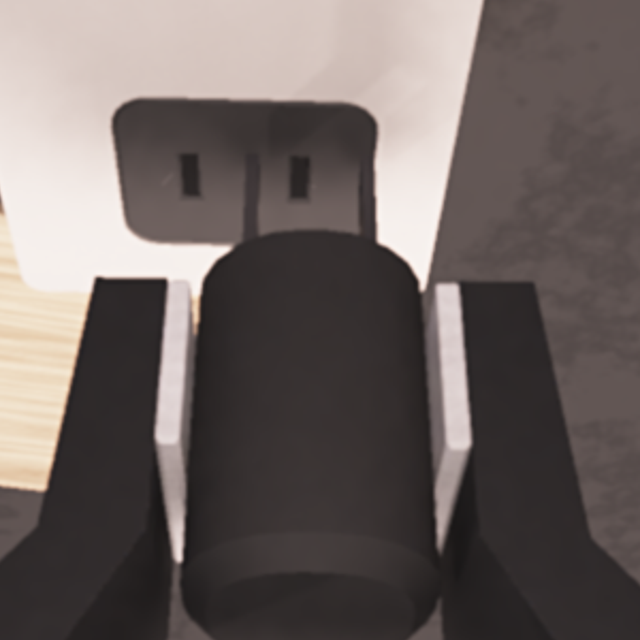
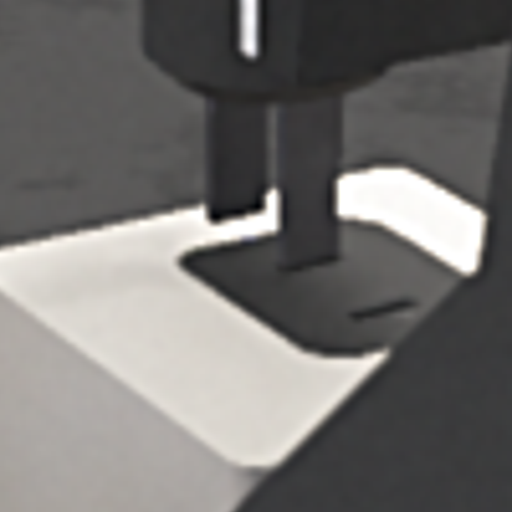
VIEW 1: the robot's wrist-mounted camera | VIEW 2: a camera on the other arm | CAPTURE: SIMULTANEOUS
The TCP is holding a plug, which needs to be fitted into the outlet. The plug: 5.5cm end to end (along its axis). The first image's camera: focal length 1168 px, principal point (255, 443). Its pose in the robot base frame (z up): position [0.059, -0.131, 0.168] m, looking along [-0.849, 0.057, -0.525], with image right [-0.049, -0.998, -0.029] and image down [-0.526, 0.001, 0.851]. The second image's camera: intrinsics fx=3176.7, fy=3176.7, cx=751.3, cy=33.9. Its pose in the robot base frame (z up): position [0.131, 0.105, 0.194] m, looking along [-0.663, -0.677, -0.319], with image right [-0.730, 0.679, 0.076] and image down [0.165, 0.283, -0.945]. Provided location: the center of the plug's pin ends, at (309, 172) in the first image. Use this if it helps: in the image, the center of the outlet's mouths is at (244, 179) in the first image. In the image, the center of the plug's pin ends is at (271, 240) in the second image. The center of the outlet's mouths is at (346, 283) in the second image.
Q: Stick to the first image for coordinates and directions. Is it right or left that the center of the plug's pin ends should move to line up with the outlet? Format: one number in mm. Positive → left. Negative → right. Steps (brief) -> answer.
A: Tip at (309, 172), outlet at (244, 179)
Gap along the axis ≈ 2.6 mm
Pushed straight in, it lands at (309, 155)
Its miss has a component of 64.5 px right
Scale that way ≈ 8.7 px/mm
Offset = 64.5 / 8.7 = 7.4 mm
Answer: 7.4
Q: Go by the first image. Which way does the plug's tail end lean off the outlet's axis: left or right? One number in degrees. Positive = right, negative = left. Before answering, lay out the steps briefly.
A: Tip at (309, 172)
50 mm back along its center line: (309, 575)
If it were straight, that would be at (307, 578)
The difference has a component of 1.8 px right
At about 11.17 px/mm, that's 1.8 / 11.17 = 0.2 mm
Its tail end leans asin(0.2 / 50) = 0° that way
Answer: 0
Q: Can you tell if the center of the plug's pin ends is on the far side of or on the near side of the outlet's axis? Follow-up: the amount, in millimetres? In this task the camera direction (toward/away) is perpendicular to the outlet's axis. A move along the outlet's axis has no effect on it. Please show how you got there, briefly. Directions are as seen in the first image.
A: The first image: tip at (309, 172), outlet at (244, 179)
The second image: tip at (271, 240), outlet at (346, 283)
Let g be the gap along the axis, d the offset away from the first image's camera, and s the offset to the right in the first image
s ≈ 7.4 mm
In the first image it looks -1.1 mm out along the axis: 0.71 g + 0.7 d - 0.03 s = -1.1
In the second image it looks -7.4 mm across the axis (right is positive): 0.83 d - 0.56 s = -7.4
Solving: g = 2.6 mm, d = -3.9 mm
Answer: 3.9 mm to the near side
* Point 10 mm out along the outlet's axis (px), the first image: (241, 244)
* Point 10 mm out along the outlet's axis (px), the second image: (349, 187)
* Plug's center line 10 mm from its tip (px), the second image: (272, 144)
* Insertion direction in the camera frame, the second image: [-0.08, 0.94, 0.32]
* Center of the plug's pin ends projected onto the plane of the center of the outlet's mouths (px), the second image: (270, 265)
